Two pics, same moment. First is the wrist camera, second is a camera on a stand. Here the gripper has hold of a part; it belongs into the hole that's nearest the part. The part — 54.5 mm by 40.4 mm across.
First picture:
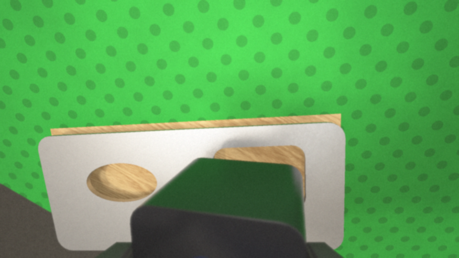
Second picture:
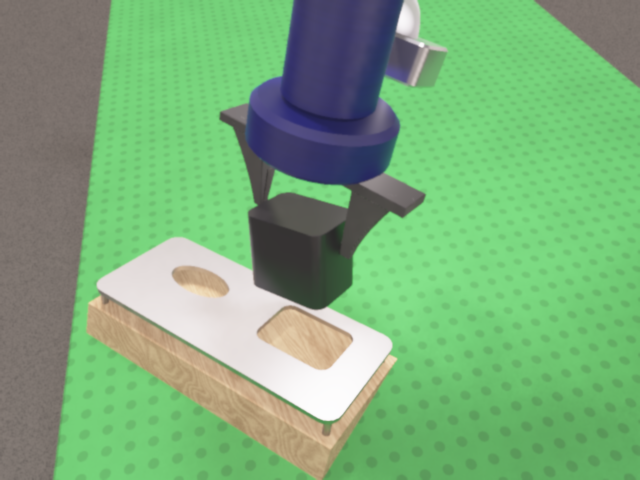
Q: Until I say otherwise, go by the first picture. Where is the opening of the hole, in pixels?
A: [259, 179]
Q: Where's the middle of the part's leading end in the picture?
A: [242, 200]
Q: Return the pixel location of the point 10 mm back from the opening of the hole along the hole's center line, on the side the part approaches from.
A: [259, 185]
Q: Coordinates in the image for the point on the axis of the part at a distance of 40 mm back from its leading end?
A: [219, 255]
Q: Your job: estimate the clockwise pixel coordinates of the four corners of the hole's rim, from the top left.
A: [212, 148], [305, 144], [306, 209], [217, 210]
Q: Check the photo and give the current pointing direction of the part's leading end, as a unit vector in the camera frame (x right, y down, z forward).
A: [0.24, -0.20, 0.95]
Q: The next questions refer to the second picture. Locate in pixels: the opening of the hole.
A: [305, 335]
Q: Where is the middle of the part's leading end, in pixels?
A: [303, 282]
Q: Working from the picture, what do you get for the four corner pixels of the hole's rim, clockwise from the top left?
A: [251, 334], [288, 302], [357, 336], [324, 374]
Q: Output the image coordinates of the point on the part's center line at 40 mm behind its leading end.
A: [300, 225]
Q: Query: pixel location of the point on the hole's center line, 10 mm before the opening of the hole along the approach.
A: [306, 324]
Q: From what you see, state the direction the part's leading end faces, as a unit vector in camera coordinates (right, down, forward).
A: [0.02, 0.88, 0.48]
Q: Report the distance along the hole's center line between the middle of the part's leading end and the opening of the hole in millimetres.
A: 36.3 mm
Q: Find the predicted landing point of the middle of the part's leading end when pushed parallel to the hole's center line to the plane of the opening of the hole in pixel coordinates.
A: [298, 326]
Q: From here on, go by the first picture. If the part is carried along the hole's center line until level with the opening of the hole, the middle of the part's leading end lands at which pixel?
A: [245, 172]
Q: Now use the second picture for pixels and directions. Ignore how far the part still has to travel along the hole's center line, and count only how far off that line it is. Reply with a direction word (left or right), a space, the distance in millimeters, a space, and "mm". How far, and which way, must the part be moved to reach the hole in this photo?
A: right 5.3 mm
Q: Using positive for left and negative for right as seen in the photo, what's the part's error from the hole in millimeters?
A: +5.3 mm
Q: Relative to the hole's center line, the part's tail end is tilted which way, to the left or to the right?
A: left
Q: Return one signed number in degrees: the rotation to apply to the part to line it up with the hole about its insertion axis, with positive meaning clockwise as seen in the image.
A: -4
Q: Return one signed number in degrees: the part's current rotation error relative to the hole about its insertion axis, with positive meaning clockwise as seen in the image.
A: 4
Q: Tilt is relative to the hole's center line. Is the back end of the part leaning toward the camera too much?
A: No
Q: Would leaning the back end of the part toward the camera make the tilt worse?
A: No
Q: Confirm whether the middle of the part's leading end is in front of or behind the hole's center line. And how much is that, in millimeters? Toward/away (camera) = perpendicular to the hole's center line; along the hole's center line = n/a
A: behind, 7.9 mm
